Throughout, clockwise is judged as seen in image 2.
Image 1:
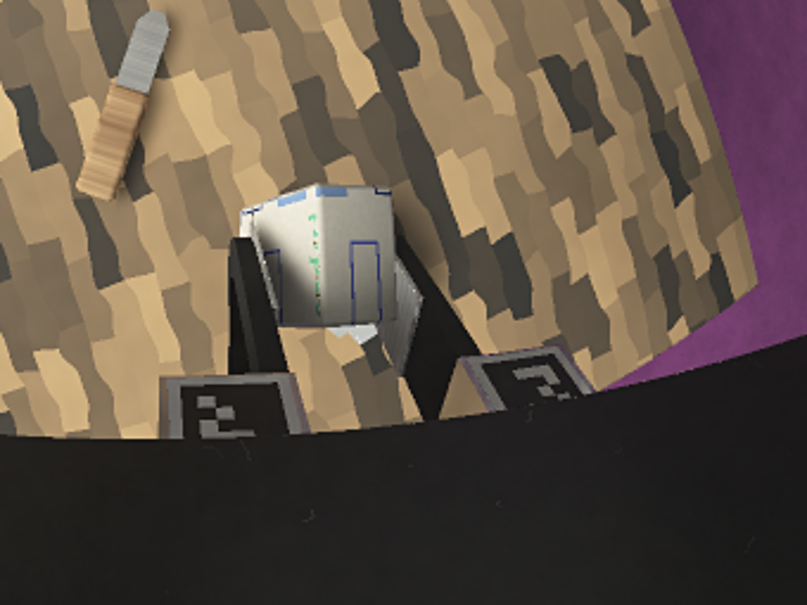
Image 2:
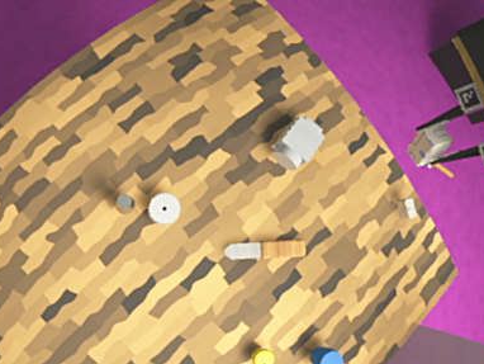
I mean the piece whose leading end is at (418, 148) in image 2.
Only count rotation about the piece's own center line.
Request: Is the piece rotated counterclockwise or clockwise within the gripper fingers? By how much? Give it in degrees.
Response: Counterclockwise, 19°

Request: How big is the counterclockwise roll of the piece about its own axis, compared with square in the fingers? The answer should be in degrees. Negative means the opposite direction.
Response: 19
